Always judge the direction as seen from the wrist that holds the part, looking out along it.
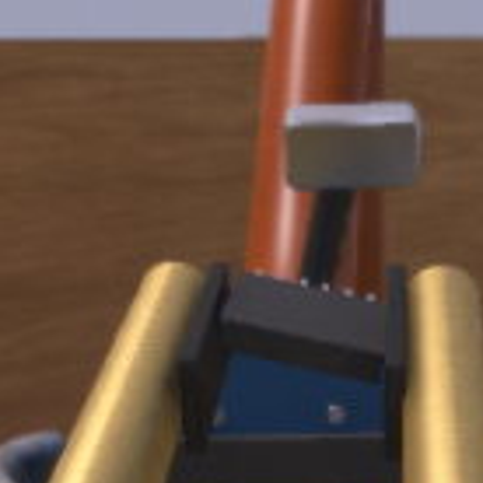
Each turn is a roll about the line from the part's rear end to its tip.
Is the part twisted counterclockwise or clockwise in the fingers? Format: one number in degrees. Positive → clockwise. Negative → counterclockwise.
13
